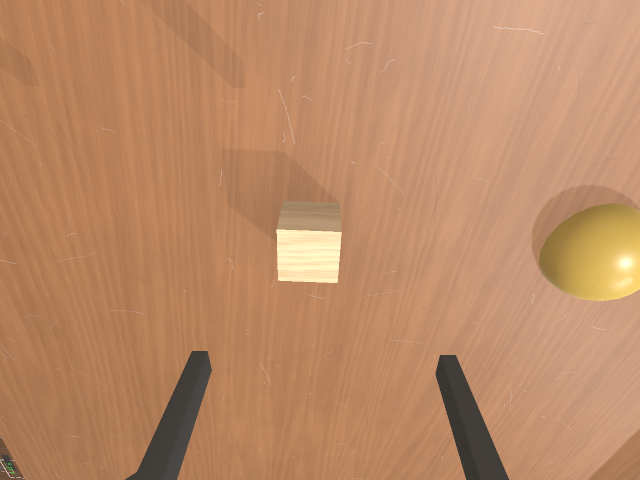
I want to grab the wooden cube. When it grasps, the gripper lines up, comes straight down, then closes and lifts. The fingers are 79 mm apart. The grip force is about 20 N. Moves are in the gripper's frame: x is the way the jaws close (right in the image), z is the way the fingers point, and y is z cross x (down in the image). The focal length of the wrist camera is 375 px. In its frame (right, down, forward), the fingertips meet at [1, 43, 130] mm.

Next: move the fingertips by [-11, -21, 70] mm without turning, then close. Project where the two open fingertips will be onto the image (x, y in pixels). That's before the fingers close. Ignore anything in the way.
[218, 212] and [384, 214]

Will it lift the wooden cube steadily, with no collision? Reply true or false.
true
